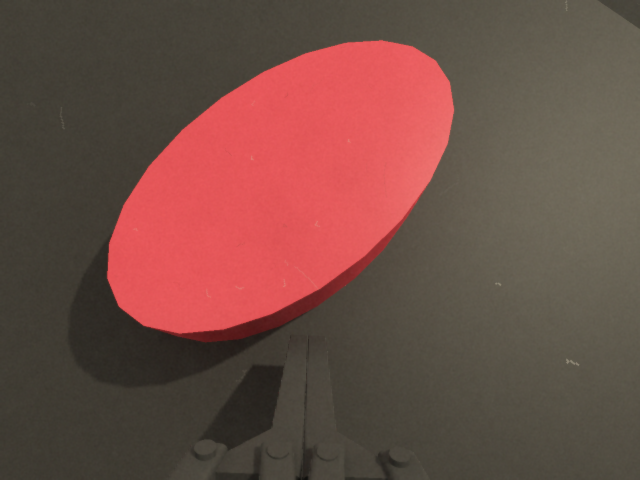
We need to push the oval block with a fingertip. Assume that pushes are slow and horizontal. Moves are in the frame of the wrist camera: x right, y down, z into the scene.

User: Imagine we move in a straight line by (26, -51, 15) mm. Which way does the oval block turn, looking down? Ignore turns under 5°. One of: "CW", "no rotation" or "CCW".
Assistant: CCW

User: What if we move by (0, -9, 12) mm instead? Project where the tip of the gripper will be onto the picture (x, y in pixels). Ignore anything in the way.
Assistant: (306, 330)

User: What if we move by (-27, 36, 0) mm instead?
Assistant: (223, 479)

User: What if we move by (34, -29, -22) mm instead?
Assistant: (426, 283)

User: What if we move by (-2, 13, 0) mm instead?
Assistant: (302, 407)
